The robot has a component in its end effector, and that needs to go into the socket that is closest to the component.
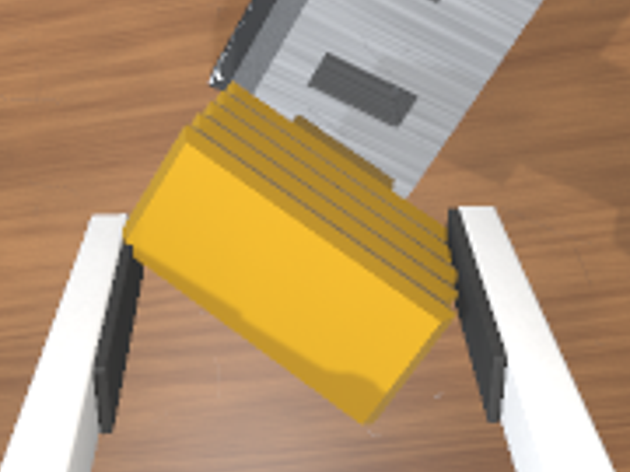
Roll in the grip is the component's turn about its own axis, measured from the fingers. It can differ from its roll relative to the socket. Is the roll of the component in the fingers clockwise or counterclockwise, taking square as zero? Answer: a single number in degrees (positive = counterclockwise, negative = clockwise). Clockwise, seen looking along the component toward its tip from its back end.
-32.0

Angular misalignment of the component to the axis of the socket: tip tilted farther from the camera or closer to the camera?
Farther

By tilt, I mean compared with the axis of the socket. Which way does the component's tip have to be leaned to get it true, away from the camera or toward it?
Toward

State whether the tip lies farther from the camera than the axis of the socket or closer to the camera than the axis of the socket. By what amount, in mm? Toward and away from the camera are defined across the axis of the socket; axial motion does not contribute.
Farther, 3 mm

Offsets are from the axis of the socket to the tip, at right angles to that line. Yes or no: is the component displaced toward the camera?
No

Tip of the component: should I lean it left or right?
Left.

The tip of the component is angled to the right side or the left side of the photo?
It is angled to the right side.
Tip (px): (334, 162)
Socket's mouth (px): (362, 90)
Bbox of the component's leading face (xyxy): [278, 114, 392, 211]
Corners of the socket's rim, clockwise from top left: (326, 51), (418, 96), (397, 128), (306, 85)
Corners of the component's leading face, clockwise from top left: (300, 114), (392, 178), (369, 211), (278, 148)
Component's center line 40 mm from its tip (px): (281, 268)
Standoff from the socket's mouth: 21 mm
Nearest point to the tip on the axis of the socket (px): (368, 146)
